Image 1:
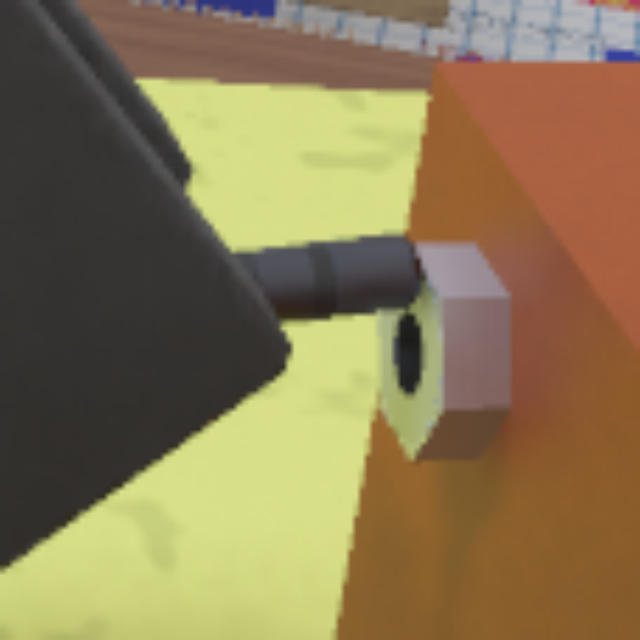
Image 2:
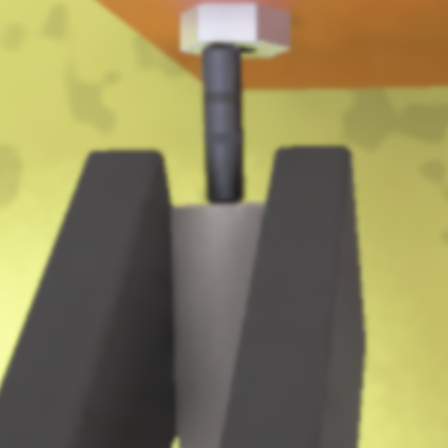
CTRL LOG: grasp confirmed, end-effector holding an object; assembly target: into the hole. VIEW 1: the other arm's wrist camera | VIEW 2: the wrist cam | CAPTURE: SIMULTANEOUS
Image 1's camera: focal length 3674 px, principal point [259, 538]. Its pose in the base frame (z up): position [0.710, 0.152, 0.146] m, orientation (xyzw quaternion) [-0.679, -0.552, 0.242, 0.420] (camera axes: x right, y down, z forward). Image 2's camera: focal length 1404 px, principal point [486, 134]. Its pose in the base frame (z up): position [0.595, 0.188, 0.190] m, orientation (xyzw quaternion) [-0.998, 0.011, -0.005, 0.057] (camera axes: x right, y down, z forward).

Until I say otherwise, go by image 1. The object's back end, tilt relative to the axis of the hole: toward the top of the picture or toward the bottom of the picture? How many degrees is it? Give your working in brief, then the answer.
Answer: Tip at [413, 269]
10 mm back along its center line: [201, 294]
If it were straight, that would be at [202, 273]
The difference has a component of 21.6 px toward the bottom of the picture
At about 22.46 px/mm, that's 21.6 / 22.46 = 1.0 mm
Its back end leans asin(1.0 / 10) = 6° that way, so its tip points toward the top of the picture
Final answer: Down, 6°
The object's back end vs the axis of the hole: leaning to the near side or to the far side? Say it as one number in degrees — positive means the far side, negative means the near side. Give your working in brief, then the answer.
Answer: Tip at [413, 269]
10 mm back along its center line: [201, 294]
If it were straight, that would be at [202, 273]
The difference has a component of 3.1 px to the far side
At about 6.49 px/mm, that's 3.1 / 6.49 = 0.5 mm
Its back end leans asin(0.5 / 10) = 3° that way, so its tip points to the near side
Final answer: +3
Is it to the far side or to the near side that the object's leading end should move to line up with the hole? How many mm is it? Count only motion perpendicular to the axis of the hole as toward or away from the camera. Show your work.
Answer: Image 1: tip at [413, 269], hole at [409, 353]
Image 2: tip at [221, 44], hole at [235, 49]
Let g be the gap along the axis, d the offset away from image 1's camera, and s the offset downward in image 1
s ≈ -3.8 mm
In image 1 it looks -0.3 mm out along the axis: 0.94 g + 0.34 d = -0.3
In image 2 it looks -1.2 mm across the axis (right is positive): -0.77 d + 0.64 s = -1.2
Solving: g = 0.3 mm, d = -1.6 mm
Final answer: Far side, 1.6 mm
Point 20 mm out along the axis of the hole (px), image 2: [235, 271]
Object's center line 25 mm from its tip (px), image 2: [228, 329]
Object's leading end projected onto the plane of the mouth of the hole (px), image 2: [221, 41]
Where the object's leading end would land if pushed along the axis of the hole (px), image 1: [419, 269]
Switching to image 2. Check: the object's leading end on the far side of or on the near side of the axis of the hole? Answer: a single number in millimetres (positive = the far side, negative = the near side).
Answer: -3.9
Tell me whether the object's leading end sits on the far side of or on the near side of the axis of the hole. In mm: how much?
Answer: Near side, 3.9 mm
